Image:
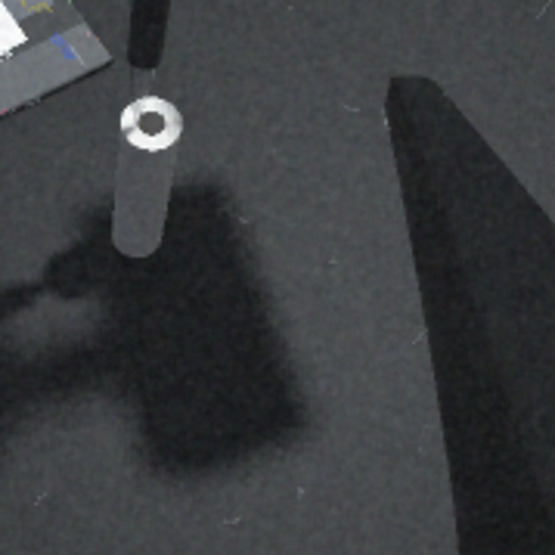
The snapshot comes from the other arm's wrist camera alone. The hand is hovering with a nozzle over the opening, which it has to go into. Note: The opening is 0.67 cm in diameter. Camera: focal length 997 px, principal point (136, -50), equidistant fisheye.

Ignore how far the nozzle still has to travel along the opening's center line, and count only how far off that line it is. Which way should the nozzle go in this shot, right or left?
It should go right.
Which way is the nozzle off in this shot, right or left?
It's off to the left.
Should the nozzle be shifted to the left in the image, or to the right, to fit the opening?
It should be shifted to the right.
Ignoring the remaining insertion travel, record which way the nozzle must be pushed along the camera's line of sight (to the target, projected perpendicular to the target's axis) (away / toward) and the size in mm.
Away, 1.4 mm
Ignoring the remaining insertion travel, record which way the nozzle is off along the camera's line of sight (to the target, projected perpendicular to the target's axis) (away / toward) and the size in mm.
Toward, 1.4 mm
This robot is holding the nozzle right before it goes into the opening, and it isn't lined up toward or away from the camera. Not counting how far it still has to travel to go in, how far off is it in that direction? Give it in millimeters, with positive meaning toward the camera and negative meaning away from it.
+1.4 mm
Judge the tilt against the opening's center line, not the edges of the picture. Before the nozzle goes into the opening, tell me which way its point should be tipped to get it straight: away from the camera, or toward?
Away
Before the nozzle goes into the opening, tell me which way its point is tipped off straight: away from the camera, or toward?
Toward
